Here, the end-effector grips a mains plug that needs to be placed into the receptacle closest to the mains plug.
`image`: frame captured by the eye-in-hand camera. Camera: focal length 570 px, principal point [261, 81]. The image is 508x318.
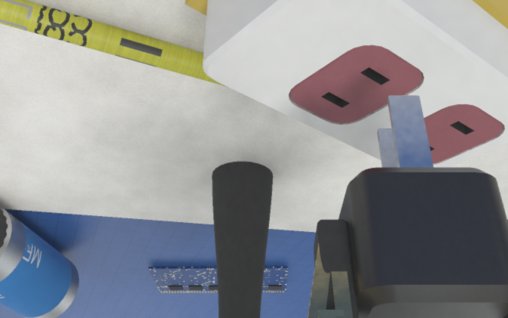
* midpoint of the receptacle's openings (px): [354, 88]
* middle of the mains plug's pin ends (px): [397, 113]
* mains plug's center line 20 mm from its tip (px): [411, 200]
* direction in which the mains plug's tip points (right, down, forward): [0.00, -0.80, 0.59]
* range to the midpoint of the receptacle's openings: 13.8 cm
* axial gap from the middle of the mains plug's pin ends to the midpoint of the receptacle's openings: 13 mm
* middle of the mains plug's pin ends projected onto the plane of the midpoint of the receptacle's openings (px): [388, 65]
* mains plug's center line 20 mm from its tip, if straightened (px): [411, 200]

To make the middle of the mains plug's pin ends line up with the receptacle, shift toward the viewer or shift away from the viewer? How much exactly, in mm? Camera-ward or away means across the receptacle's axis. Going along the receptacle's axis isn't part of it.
away, 7 mm

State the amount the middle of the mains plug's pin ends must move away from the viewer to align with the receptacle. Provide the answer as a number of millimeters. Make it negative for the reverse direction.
7

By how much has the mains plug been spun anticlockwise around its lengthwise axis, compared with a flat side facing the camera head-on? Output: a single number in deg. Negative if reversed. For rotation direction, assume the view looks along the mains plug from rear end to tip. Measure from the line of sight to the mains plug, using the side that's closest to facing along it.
-15.8

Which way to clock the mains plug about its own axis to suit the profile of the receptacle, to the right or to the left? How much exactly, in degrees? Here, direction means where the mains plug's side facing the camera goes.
right, 40.4°

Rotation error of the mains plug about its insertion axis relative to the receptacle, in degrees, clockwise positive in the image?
-40.4

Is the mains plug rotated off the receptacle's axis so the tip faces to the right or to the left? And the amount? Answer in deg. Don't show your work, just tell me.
0.0°

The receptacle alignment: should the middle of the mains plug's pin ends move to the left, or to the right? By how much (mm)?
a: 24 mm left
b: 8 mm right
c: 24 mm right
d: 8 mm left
d

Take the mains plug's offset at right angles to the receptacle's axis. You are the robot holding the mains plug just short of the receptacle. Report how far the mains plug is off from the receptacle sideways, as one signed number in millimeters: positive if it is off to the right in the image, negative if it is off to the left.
+8 mm
